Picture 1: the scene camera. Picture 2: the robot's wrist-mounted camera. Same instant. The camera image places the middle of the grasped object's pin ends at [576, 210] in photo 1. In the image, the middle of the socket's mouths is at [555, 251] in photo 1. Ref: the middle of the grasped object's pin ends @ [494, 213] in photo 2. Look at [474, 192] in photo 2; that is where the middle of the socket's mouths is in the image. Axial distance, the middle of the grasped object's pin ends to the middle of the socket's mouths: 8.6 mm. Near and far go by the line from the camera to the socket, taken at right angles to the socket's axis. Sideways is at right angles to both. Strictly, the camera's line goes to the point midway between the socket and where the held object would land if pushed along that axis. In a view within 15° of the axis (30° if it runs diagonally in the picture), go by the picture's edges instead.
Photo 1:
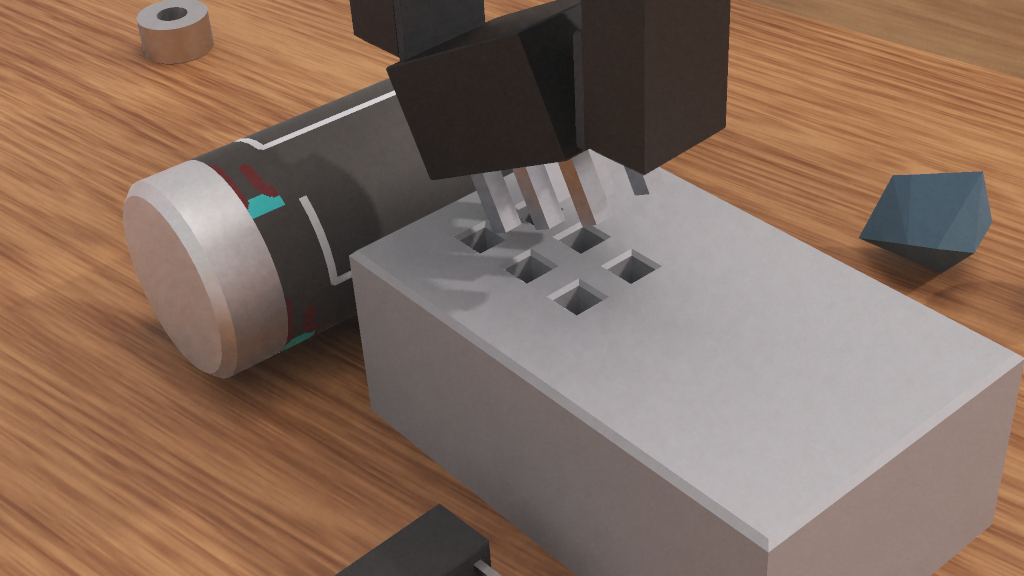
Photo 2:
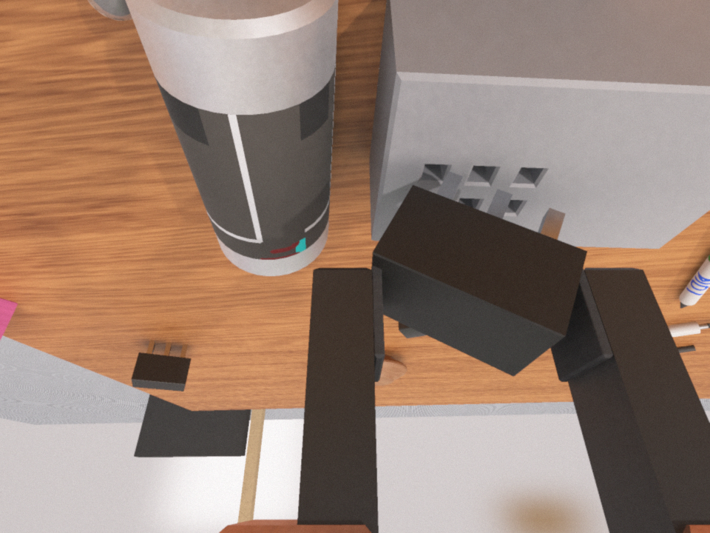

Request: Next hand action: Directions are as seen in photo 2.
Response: Swing the grasped object's tail end 25 deg right and 12 deg farther from the camera, pivoting on its leading end. Roll it 3 deg clockwise, as seen from its tail end. Move the grasped object 4 mm left and 1 mm farther from the camera. Then slide it straight in.
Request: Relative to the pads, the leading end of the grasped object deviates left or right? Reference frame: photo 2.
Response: right
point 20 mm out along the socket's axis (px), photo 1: [551, 148]
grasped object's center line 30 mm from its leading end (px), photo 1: [511, 37]
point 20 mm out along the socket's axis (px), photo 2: [487, 256]
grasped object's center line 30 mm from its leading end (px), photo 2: [452, 310]
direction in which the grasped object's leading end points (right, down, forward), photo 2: [0.47, -0.76, 0.46]
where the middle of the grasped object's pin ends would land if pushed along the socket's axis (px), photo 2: [488, 186]
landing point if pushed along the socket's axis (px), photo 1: [578, 253]
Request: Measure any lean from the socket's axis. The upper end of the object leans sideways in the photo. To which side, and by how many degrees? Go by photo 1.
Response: Left, 18°
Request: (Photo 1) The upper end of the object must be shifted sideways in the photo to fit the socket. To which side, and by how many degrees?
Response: Right, 18°
